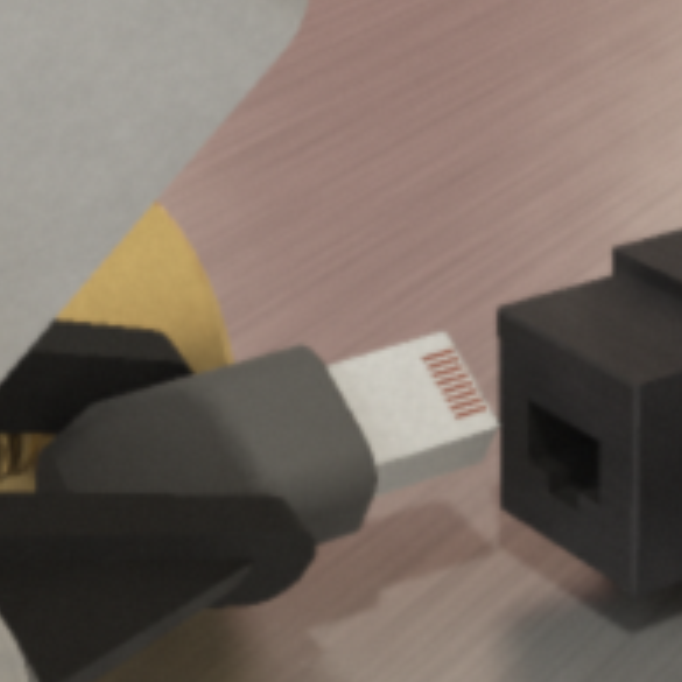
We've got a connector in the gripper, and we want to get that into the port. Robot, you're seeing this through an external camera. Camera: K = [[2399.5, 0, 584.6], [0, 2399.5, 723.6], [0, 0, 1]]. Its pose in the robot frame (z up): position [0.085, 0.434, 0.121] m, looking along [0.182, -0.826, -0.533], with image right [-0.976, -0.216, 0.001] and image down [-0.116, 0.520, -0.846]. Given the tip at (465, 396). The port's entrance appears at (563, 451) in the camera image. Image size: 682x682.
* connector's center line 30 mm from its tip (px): (190, 481)
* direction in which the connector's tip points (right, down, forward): [0.83, -0.33, 0.44]
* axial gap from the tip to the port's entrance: 5.1 mm
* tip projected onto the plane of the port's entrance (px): (508, 383)

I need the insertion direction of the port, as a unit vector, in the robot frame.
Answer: [-0.66, -0.75, 0.00]

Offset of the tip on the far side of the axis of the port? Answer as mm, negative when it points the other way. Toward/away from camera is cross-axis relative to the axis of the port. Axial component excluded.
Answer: 6.3

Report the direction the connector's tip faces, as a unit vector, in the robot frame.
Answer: [-0.70, -0.72, 0.04]

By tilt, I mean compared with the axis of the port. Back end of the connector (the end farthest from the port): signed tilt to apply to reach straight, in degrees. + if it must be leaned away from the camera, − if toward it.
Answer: -4°

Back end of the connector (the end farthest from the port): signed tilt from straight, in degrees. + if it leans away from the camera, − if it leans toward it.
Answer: 4°

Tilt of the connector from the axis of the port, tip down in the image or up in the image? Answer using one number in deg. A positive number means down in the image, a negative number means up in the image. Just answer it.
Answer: -1

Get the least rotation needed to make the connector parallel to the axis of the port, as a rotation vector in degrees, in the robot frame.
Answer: [2, -2, 3]

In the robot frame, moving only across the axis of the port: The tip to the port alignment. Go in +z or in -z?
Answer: -z

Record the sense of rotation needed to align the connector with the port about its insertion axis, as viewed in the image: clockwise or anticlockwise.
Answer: anticlockwise

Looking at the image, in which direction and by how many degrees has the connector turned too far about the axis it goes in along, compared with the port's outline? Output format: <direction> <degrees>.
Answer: clockwise 34
